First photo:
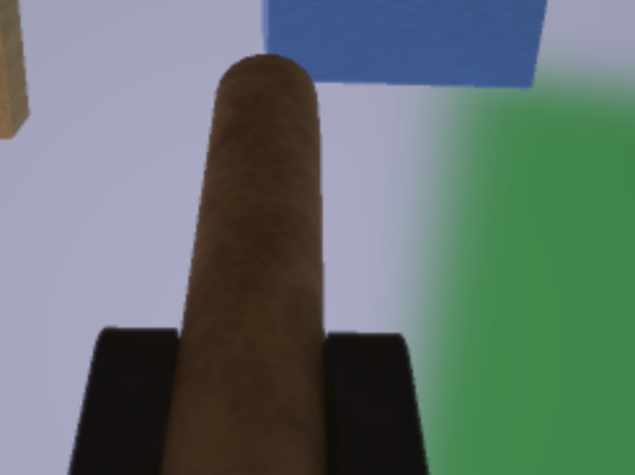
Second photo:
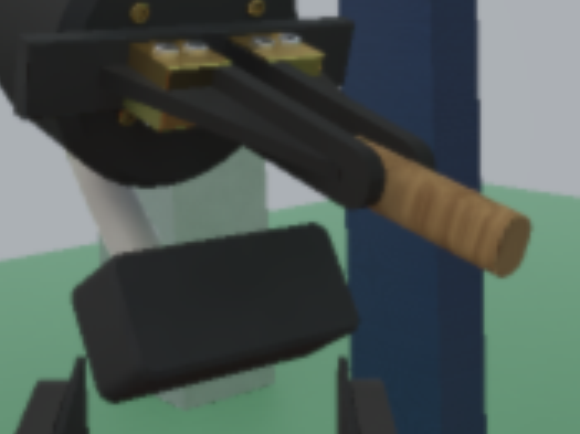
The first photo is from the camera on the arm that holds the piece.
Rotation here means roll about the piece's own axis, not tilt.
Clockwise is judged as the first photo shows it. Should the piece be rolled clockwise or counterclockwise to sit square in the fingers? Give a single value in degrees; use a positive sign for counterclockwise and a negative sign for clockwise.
-8
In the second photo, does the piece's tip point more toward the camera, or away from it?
Toward
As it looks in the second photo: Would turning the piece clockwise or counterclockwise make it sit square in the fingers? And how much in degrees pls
8 degrees counterclockwise
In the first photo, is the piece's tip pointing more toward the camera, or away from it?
Away
